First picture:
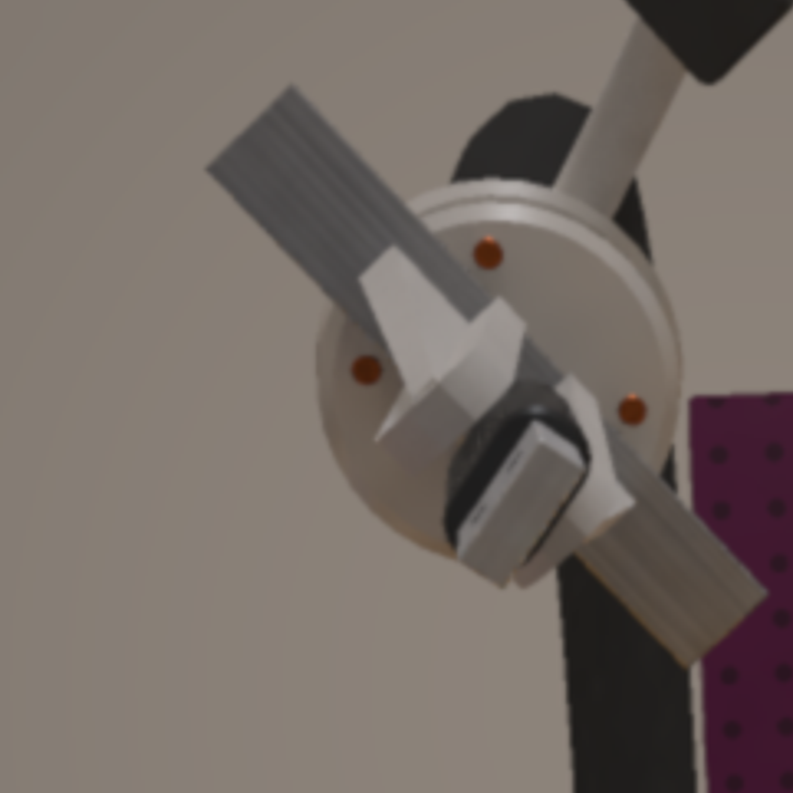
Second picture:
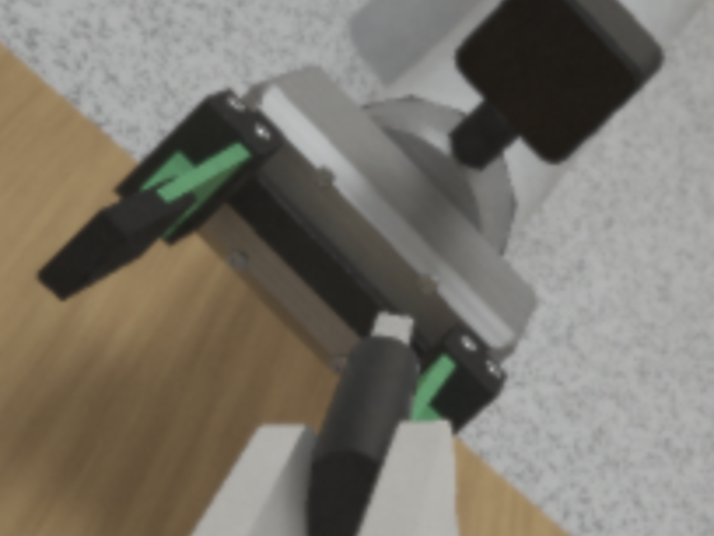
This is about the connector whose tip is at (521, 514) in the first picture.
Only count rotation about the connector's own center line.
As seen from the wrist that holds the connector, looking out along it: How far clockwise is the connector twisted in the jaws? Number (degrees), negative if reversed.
12.4
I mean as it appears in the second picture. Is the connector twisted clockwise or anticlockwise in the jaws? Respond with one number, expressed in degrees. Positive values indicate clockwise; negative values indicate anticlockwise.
12.4
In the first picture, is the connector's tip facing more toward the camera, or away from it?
toward
